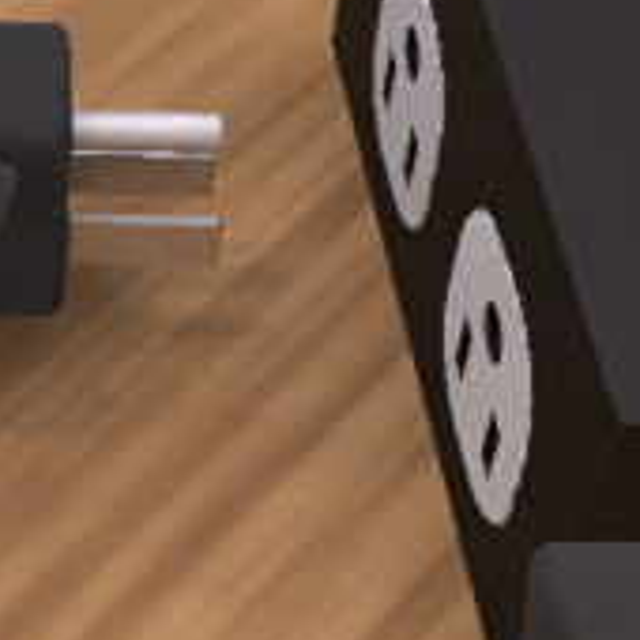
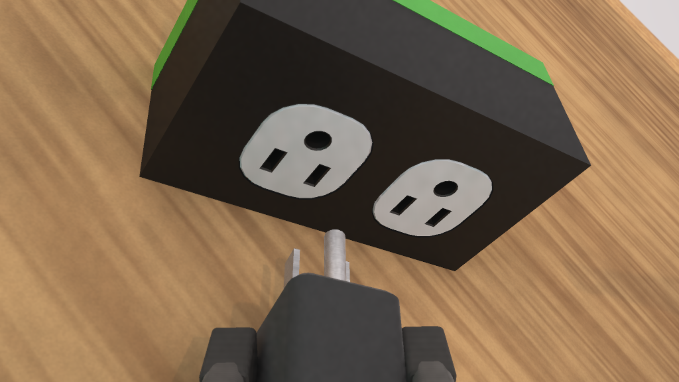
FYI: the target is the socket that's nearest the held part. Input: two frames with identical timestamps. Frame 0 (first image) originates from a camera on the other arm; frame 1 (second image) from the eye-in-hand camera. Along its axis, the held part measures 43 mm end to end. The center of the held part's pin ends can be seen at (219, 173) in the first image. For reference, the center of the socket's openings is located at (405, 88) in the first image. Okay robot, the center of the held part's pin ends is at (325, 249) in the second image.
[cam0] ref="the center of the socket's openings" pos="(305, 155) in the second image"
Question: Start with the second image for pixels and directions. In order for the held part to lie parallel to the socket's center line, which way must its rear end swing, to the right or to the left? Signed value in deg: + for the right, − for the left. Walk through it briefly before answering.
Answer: Tip at (325, 249)
30 mm back along its center line: (324, 365)
If it were straight, that would be at (337, 369)
The difference has a component of 12.0 px to the left
At about 4.89 px/mm, that's 12.0 / 4.89 = 2.5 mm
Its rear end leans asin(2.5 / 30) = 5° that way, so its tip points to the right
Answer: 5

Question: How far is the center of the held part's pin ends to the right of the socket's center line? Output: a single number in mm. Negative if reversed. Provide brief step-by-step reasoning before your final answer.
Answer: Tip at (325, 249), socket at (305, 155)
Gap along the axis ≈ 22.7 mm
Pushed straight in, it lands at (317, 177)
Its miss has a component of 10.1 px to the right
Scale that way ≈ 3.94 px/mm
Offset = 10.1 / 3.94 = 2.6 mm
Answer: 2.6

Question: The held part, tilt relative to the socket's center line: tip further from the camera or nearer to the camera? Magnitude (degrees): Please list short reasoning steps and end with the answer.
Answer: Tip at (325, 249)
30 mm back along its center line: (324, 365)
If it were straight, that would be at (337, 369)
The difference has a component of 3.8 px nearer to the camera
At about 2.09 px/mm, that's 3.8 / 2.09 = 1.8 mm
Its rear end leans asin(1.8 / 30) = 3° that way, so its tip points further from the camera
Answer: further, 3 degrees

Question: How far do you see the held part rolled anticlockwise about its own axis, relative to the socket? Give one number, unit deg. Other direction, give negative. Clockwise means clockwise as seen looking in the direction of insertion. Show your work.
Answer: Across its tip, its midline runs from (296, 242) to (352, 256)
Matched to the socket, that would run from (299, 239) to (350, 258)
So it's rolled about 9° anticlockwise
Answer: 9

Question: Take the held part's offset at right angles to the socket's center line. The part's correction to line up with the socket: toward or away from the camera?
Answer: Toward

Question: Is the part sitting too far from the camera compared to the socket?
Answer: Yes
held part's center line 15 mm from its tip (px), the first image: (91, 170)
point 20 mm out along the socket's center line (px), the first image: (237, 97)
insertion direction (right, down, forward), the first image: [1.00, -0.05, 0.06]
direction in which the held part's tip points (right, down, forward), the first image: [1.00, 0.03, -0.01]
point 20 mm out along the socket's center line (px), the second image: (311, 219)
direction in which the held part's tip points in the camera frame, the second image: [-0.01, -0.73, 0.69]
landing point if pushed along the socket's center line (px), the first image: (411, 163)
